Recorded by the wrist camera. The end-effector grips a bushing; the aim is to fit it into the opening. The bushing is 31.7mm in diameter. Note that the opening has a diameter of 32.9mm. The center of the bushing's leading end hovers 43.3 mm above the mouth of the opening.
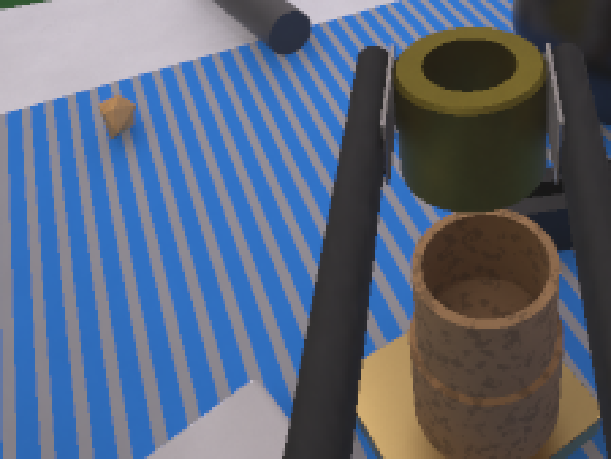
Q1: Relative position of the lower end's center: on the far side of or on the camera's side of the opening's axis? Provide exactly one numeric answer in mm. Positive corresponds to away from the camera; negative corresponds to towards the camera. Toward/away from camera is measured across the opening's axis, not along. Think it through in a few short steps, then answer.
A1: Lower end at (473, 160), opening at (485, 262)
Gap along the axis ≈ 43.3 mm
Pushed straight in, it lands at (476, 295)
Its miss has a component of 32.4 px towards the camera
Scale that way ≈ 3.32 px/mm
Offset = 32.4 / 3.32 = 9.8 mm
Answer: -9.8

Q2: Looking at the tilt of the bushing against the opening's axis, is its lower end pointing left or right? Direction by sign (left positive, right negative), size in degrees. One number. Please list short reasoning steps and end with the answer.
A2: Lower end at (473, 160)
20 mm back along its center line: (470, 84)
If it were straight, that would be at (472, 86)
The difference has a component of 1.9 px left
At about 4.86 px/mm, that's 1.9 / 4.86 = 0.4 mm
Its top leans asin(0.4 / 20) = 1° that way, so its lower end points right
Answer: -1

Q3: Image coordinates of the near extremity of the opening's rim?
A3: (486, 319)

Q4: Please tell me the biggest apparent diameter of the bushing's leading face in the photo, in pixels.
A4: 146

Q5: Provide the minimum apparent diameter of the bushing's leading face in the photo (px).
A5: 97

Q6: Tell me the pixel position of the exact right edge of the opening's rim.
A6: (549, 262)

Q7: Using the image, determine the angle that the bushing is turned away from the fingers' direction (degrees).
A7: 94

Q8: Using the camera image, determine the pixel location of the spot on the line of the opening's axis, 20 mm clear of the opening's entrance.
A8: (484, 205)

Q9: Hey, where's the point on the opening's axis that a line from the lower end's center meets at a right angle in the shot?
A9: (484, 131)
